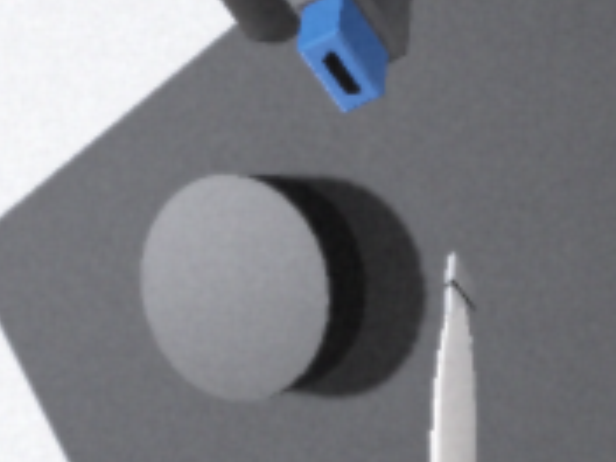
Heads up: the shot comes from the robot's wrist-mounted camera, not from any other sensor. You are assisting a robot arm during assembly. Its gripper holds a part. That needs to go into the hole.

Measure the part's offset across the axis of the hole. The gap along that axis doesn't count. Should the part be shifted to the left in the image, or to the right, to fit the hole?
It should be shifted to the left.
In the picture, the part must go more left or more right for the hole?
More left
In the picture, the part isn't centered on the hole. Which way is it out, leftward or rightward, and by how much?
Rightward, 14 mm
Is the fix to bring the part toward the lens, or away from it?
Toward the lens, 23 mm.
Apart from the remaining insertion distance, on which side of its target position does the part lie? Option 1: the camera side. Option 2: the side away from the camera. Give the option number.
2
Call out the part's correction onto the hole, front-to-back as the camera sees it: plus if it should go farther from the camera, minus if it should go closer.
-23 mm
